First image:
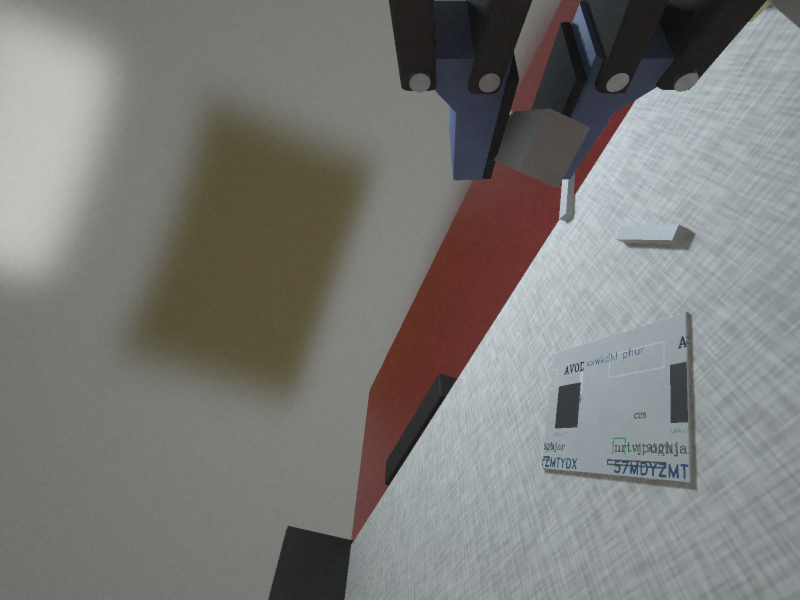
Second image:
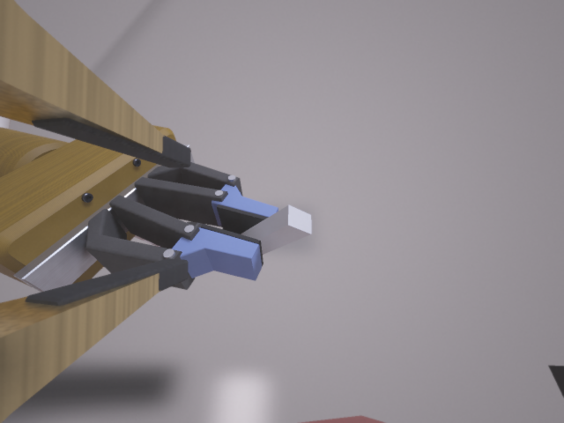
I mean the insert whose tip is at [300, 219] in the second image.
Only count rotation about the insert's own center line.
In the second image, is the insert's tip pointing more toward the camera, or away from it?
toward

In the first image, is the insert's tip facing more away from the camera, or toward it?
away

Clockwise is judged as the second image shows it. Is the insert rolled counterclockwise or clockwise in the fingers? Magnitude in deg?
counterclockwise, 22.1°
